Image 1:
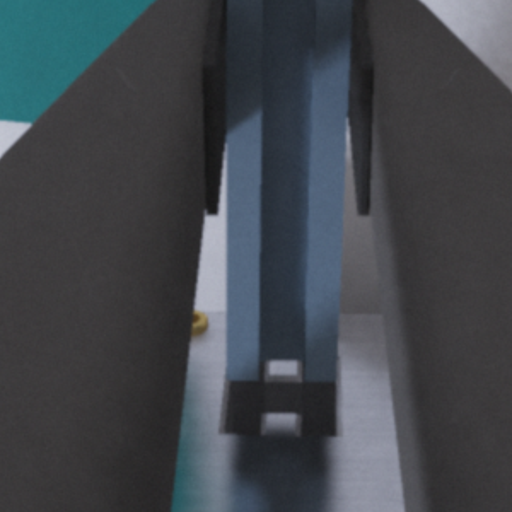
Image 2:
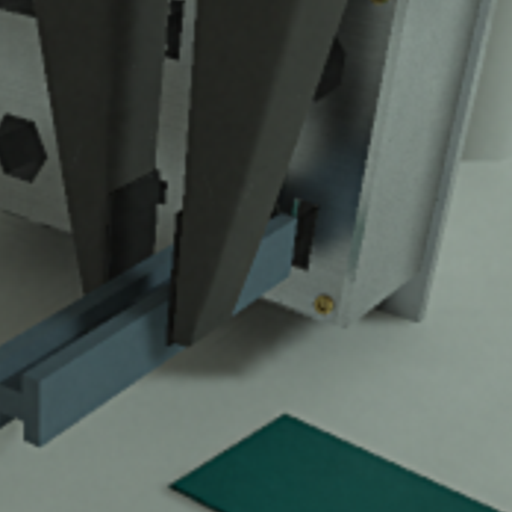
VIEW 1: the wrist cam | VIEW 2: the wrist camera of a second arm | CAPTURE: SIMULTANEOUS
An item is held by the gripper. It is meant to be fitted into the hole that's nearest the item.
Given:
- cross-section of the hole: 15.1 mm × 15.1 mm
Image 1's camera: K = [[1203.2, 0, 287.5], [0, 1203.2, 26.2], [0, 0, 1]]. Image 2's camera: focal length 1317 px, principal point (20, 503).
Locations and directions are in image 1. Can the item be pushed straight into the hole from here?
Yes. It's lined up and straight, so guide it straight in.
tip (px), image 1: (281, 347)
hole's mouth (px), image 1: (282, 393)
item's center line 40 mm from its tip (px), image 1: (287, 77)
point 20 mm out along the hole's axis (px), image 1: (282, 271)
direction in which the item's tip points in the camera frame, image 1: [-0.02, 0.93, 0.36]
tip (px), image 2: (266, 239)
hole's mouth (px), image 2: (282, 229)
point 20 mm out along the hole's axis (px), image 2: (240, 256)
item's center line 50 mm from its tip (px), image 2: (144, 317)
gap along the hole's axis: 8.0 mm
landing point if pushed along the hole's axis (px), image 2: (282, 229)
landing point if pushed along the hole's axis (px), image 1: (281, 394)
